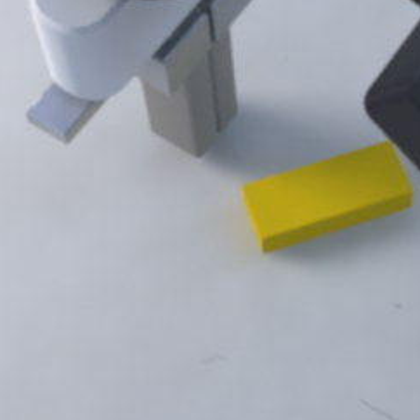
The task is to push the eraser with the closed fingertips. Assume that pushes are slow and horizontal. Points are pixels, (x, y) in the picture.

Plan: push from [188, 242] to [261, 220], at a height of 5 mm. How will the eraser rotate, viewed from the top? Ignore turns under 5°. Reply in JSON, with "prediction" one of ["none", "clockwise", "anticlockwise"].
{"prediction": "none"}
